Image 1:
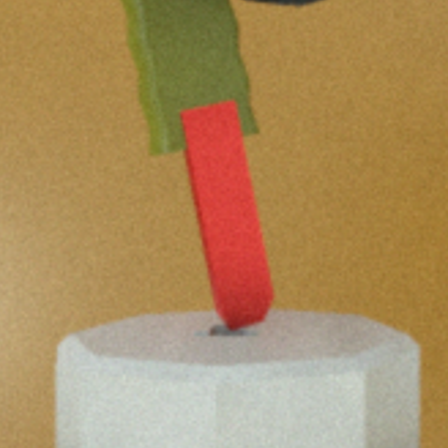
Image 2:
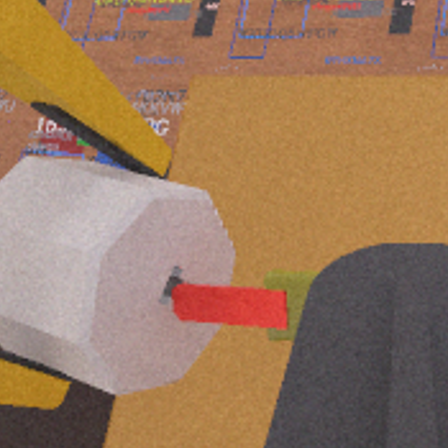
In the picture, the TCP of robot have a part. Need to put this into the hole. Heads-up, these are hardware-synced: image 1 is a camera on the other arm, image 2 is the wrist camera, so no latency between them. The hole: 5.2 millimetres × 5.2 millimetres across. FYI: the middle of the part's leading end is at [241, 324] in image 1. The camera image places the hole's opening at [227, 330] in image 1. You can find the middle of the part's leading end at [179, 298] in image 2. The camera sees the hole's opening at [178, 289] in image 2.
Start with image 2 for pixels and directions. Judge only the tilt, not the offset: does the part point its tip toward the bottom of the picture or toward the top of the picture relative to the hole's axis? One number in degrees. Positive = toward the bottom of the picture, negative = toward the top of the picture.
+12
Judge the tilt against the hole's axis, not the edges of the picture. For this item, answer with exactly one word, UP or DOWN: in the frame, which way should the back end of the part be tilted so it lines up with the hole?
DOWN
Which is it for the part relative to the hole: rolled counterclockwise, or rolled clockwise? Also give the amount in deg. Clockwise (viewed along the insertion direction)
29° counterclockwise
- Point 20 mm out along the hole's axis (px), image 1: [229, 79]
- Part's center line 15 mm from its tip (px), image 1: [204, 140]
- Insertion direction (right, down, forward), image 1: [0.00, 1.00, -0.06]
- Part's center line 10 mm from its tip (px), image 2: [243, 302]
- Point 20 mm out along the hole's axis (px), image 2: [304, 331]
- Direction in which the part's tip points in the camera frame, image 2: [-0.91, -0.05, 0.42]
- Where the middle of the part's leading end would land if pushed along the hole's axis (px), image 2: [176, 297]
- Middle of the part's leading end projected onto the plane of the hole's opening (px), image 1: [241, 329]
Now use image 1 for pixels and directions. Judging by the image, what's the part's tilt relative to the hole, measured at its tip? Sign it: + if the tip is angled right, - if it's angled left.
12°
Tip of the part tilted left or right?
Right
